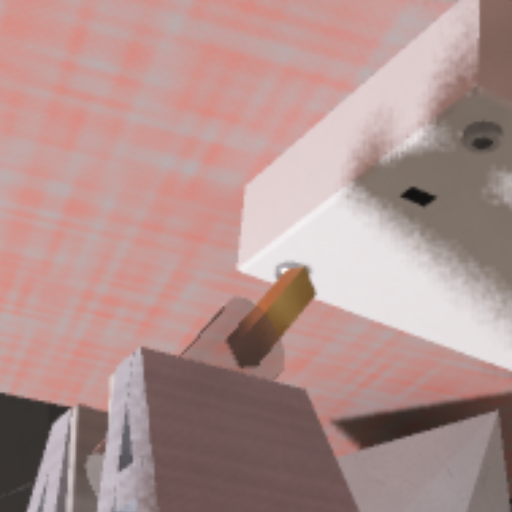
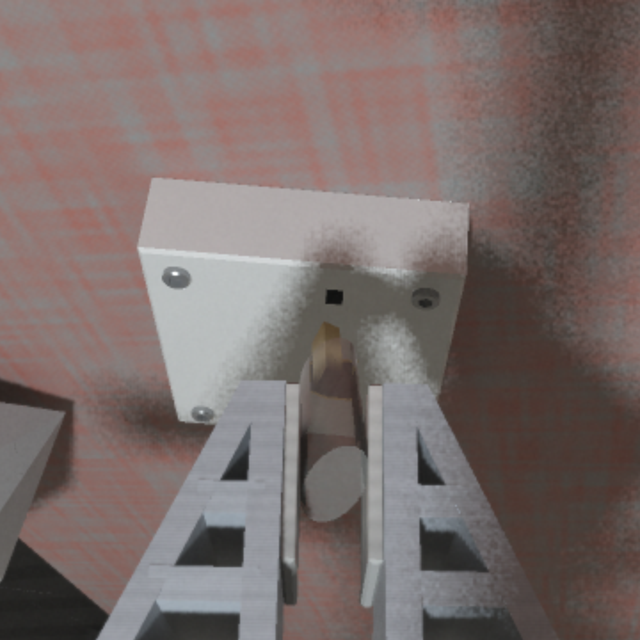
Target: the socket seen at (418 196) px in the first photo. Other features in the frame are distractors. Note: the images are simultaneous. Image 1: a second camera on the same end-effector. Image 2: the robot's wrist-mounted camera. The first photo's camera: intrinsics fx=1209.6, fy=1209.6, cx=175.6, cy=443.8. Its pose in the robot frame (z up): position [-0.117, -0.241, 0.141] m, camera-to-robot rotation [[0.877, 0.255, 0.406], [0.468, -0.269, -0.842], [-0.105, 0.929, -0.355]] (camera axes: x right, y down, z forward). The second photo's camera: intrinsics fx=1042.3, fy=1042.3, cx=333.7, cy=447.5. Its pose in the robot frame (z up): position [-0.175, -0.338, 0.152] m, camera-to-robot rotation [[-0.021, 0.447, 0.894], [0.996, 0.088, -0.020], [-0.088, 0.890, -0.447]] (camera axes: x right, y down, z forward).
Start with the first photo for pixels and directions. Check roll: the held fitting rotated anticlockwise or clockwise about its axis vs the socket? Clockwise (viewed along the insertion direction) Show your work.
Across its tip, its midline runs from x=296, y=267 to x=308, y=294
Matched to the socket, that would run from x=291, y=269 to x=313, y=292
So it's rolled about 24° clockwise
Final answer: clockwise

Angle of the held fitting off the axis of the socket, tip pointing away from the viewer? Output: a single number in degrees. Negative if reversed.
25

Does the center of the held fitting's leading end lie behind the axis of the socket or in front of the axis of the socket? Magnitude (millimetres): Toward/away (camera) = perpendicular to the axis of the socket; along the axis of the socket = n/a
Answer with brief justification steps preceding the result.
The first photo: tip at x=302, y=280, socket at x=418, y=196
The second photo: tip at x=325, y=334, socket at x=334, y=297
Let g be the gap along the axis, d the offset away from the first photo's camera, and s the offset to the right in the first photo
s ≈ -12.8 mm
In the first photo it looks 9.2 mm out along the axis: 0.84 g + 0.54 d + 0.03 s = 9.2
In the second photo it looks -0.6 mm across the axis (right is positive): -0.8 d + 0.6 s = -0.6
Solving: g = 17.1 mm, d = -8.8 mm
Final answer: in front, 8.8 mm

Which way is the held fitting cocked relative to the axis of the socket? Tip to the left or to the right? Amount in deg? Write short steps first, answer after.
Tip at x=302, y=280
10 mm back along its center line: x=259, y=331
If it were straight, that would be at x=296, y=361
The difference has a component of 36.1 px to the left
At about 9.3 px/mm, that's 36.1 / 9.3 = 3.9 mm
Its back end leans asin(3.9 / 10) = 23° that way, so its tip points to the right
Final answer: right, 23°

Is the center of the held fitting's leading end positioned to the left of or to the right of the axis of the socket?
left

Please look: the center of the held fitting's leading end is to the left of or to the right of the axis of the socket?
left

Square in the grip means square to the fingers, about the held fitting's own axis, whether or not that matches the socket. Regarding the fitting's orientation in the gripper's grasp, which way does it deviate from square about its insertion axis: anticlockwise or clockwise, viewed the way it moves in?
Clockwise

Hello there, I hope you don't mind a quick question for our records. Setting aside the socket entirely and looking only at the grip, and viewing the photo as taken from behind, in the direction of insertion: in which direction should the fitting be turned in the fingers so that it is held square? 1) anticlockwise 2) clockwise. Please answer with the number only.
1
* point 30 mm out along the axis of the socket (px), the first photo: x=409, y=424
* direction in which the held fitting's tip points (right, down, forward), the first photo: [0.51, -0.62, 0.60]
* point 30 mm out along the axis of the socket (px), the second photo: x=316, y=468
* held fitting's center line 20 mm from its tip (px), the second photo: x=329, y=405
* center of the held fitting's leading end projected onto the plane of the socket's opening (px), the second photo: x=336, y=234
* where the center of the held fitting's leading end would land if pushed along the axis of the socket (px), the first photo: x=312, y=151
